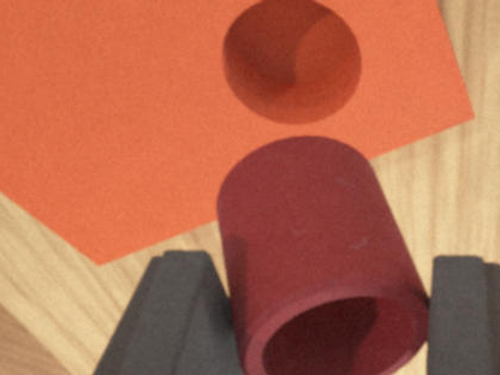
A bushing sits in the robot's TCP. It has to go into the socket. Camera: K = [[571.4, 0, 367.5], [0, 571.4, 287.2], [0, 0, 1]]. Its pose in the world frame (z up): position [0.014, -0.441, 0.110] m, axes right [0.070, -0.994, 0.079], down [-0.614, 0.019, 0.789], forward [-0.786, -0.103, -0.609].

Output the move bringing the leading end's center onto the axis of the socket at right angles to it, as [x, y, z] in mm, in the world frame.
[1.2, 1.0, 0.0]

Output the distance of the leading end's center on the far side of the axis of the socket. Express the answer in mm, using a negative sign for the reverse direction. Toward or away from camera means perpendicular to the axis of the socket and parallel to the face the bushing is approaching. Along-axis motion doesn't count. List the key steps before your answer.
Leading end at (300, 205), socket at (292, 66)
Gap along the axis ≈ 32.5 mm
Pushed straight in, it lands at (298, 73)
Its miss has a component of 6.4 px to the far side
Scale that way ≈ 5.3 px/mm
Offset = 6.4 / 5.3 = 1.2 mm
Answer: 1.2

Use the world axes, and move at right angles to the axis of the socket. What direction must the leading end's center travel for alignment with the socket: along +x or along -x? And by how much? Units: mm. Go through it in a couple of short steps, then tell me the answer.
Move right ≈ -1.0 mm, along [-0.03, -1.00, 0.00]
Move to the far side ≈ -1.2 mm, along [-1.00, 0.03, 0.00]
x: -1.0 × -0.03 + -1.2 × -1.0 = 1.2 mm
Answer: 1.2 mm +x

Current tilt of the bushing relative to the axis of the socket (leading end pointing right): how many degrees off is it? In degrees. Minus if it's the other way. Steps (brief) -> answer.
Leading end at (300, 205)
20 mm back along its center line: (332, 317)
If it were straight, that would be at (301, 324)
The difference has a component of 31.2 px right
At about 8.57 px/mm, that's 31.2 / 8.57 = 3.6 mm
Its rear end leans asin(3.6 / 20) = 10° that way, so its leading end points left
Answer: -10

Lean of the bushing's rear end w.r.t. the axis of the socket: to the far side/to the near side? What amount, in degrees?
3° to the near side

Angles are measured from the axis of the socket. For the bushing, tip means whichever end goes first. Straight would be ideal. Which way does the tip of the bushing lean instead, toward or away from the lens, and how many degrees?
Away from the lens, 3°

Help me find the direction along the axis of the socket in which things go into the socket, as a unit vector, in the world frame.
[0.00, 0.00, -1.00]

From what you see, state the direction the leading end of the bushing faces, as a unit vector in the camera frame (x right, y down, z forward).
[-0.26, -0.75, 0.61]

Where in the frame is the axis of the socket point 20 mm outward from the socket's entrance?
(292, 140)

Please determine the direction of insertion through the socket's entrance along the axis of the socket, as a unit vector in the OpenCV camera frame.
[-0.08, -0.79, 0.61]
